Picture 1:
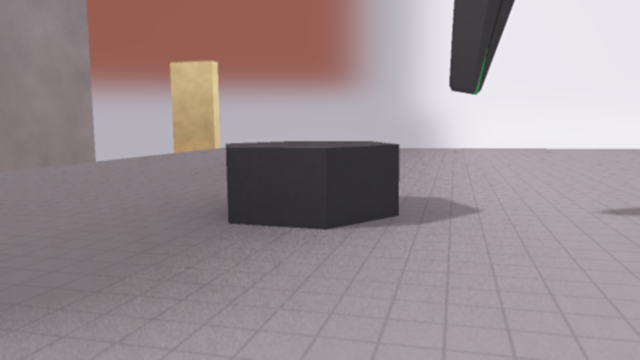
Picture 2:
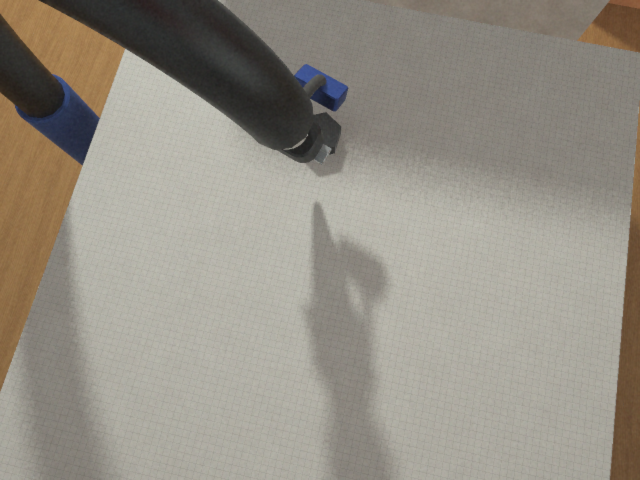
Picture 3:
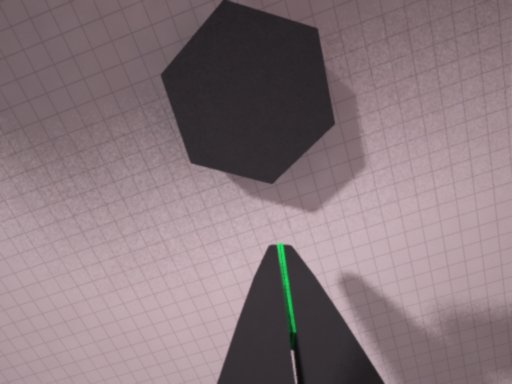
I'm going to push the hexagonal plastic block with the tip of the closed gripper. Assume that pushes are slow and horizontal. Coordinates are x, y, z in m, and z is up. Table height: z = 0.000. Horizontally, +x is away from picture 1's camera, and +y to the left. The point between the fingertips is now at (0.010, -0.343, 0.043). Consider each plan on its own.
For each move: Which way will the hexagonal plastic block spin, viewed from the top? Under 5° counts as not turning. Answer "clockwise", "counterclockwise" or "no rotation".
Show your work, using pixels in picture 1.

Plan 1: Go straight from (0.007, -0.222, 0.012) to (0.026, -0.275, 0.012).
Center of mass: (307, 177)
Path: (97, 191) to (263, 183)
Looking along the push, its line passes 0.001 m right of the center of mass.
That leaves almost no lever to turn it.
Answer: no rotation

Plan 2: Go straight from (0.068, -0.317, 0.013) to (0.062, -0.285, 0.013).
Center of mass: (307, 177)
Path: (366, 167) to (296, 169)
Looking along the push, its line passes 0.030 m right of the center of mass.
Pushing on the right turns it counterclockwise.
Answer: counterclockwise
